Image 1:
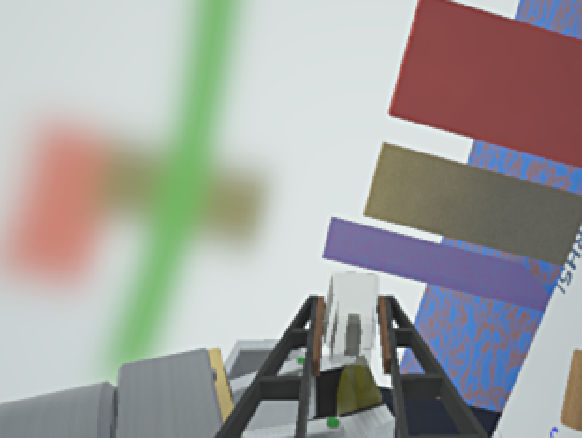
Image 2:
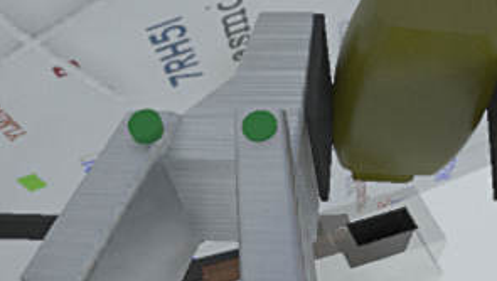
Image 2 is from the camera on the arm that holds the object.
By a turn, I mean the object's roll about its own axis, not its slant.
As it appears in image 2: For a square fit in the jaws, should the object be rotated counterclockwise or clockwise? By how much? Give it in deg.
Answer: Clockwise, 3.8 degrees

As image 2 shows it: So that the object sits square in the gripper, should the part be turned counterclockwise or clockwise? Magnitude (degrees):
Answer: Clockwise, 3.8 degrees
